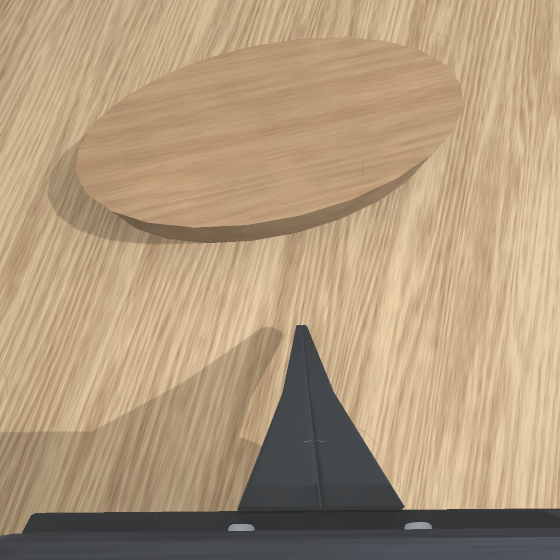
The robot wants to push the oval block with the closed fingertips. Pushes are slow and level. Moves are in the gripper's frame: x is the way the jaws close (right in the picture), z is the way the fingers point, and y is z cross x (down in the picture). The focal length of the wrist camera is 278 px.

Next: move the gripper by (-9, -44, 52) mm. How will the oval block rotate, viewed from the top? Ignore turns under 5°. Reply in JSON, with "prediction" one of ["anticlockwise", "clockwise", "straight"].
{"prediction": "straight"}

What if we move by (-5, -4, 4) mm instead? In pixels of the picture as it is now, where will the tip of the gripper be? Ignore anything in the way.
(289, 315)
